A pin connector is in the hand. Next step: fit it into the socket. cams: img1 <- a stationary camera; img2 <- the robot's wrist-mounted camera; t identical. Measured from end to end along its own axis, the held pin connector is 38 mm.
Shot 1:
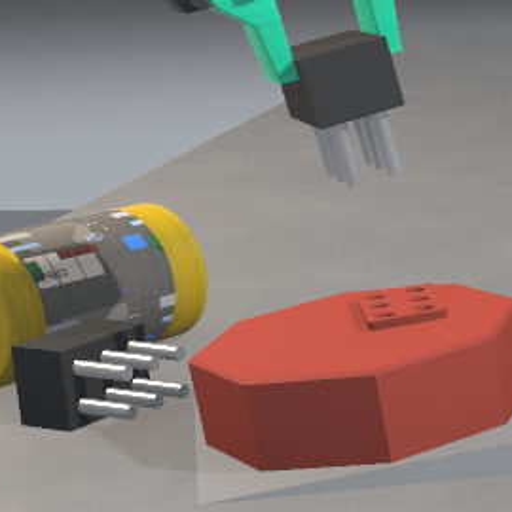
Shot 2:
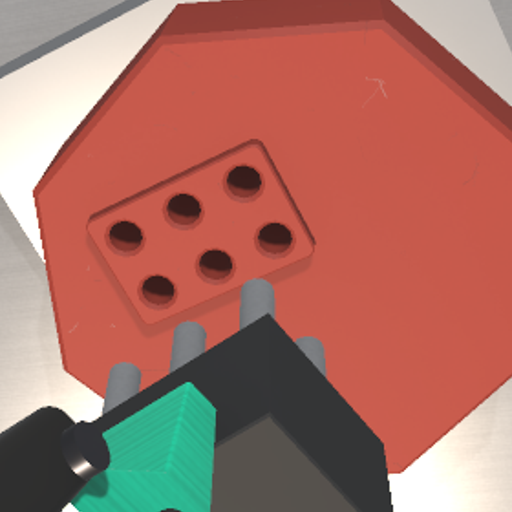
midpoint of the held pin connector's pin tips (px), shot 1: (364,173)
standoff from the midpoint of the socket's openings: 40.4 mm
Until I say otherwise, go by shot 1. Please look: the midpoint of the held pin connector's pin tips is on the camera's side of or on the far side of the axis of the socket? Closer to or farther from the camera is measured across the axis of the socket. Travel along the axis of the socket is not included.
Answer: camera's side
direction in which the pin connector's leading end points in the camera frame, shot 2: [0.03, -0.49, 0.87]
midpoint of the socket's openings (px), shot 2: (199,239)
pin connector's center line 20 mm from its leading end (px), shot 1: (345,106)
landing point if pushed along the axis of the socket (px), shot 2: (236,246)
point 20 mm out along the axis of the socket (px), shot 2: (186,289)
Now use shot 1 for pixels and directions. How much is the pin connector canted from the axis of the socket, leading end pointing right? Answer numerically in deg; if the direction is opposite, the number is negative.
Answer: +6.2
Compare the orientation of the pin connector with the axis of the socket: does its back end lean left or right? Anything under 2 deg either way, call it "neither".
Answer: left
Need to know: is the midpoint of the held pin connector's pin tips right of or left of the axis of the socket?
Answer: left
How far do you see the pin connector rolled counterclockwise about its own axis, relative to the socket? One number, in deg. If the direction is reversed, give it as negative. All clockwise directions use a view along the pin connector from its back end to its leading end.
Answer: +9.2
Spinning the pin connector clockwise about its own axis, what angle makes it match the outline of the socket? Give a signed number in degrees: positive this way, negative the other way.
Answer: +9.2
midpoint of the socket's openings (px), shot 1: (400,301)
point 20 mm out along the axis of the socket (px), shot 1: (389,236)
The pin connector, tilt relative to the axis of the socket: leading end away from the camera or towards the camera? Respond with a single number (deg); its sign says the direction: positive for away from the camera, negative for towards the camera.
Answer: +0.8
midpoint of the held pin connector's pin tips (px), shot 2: (215,362)
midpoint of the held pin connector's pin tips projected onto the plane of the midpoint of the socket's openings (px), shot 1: (389,307)
